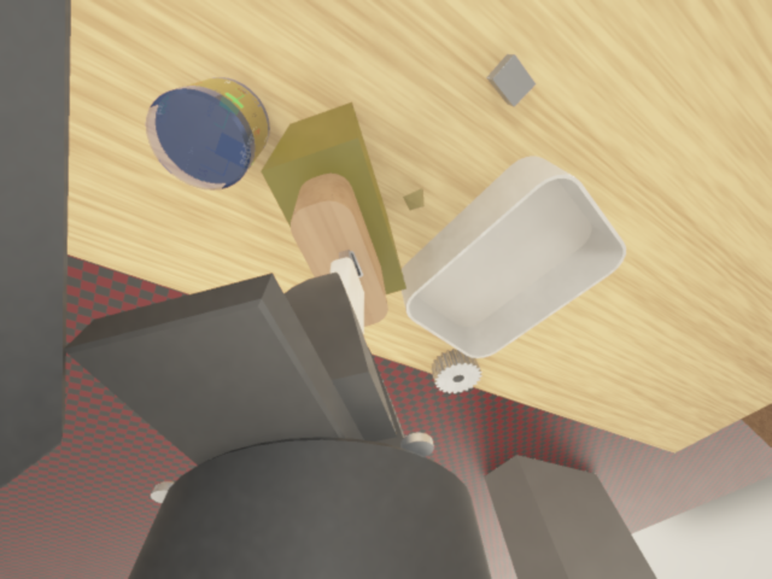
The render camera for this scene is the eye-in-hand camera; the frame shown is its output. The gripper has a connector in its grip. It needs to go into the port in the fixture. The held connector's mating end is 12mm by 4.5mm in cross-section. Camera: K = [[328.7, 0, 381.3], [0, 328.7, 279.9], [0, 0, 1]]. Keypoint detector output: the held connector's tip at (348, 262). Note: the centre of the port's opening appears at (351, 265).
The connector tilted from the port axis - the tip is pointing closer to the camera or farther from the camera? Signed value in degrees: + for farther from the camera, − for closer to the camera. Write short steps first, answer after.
If it were straight, the connector would be seen about 33° from end-on
It's seen about 31° from end-on
Its rear end leans 33 - 31 = 2° closer to the camera, so its tip points farther from the camera
=> +2

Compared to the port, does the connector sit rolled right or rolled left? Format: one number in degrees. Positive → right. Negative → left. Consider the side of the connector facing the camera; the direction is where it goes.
+2

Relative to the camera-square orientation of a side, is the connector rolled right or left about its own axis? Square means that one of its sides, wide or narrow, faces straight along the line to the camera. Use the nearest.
Left
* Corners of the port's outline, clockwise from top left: (340, 255), (352, 252), (361, 275), (350, 278)
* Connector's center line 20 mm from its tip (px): (346, 289)
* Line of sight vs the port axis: 34 degrees
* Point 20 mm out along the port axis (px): (352, 294)
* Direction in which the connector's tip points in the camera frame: [-0.05, -0.56, 0.83]

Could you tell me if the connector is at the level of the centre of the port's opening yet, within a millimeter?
Yes
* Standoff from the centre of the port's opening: 0.5 mm
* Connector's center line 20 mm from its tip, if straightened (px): (349, 291)
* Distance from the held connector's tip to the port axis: 2.3 mm
